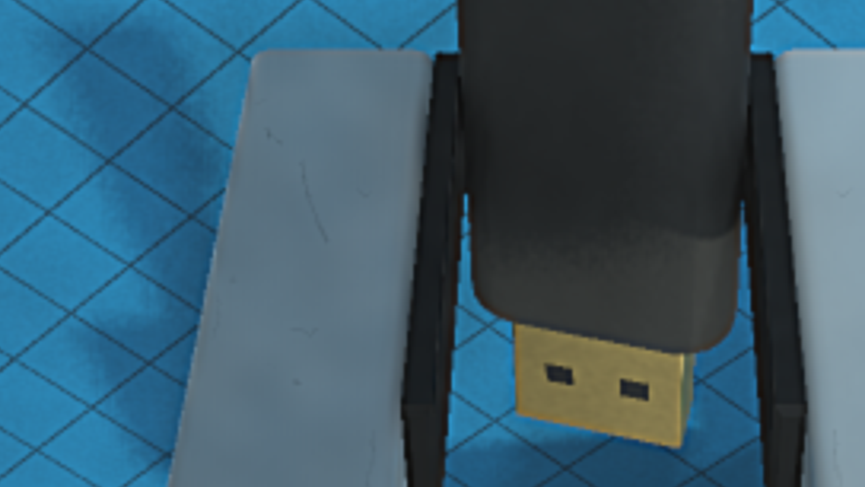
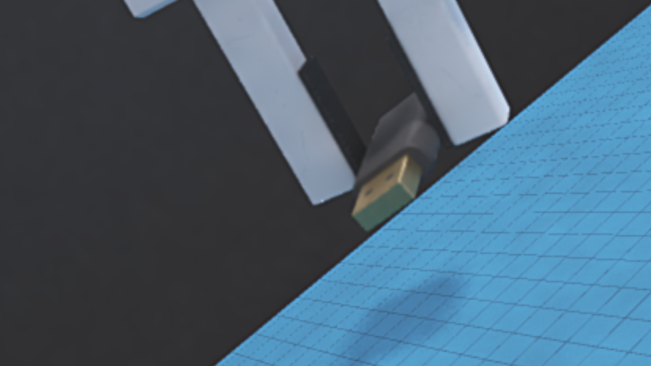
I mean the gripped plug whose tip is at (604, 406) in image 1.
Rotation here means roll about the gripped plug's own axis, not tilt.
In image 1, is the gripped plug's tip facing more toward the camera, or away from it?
away
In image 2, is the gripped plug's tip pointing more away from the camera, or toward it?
toward
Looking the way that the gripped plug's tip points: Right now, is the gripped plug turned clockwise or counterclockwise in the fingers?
clockwise
